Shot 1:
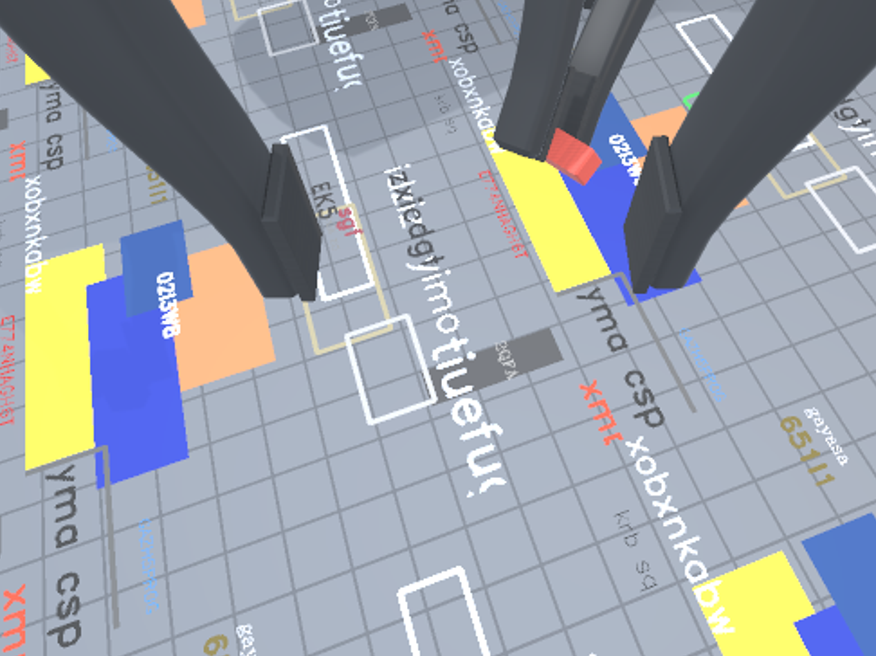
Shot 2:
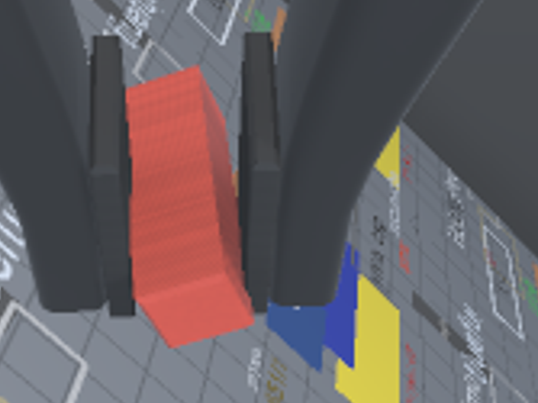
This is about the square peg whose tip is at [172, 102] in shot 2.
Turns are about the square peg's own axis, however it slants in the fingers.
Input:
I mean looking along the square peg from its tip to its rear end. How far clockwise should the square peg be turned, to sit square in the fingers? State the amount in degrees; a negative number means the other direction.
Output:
-19
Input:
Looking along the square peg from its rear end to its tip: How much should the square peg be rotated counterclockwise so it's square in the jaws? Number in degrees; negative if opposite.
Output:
-19
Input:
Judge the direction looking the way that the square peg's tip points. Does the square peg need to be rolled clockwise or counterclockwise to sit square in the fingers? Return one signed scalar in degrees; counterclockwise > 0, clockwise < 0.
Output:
-19
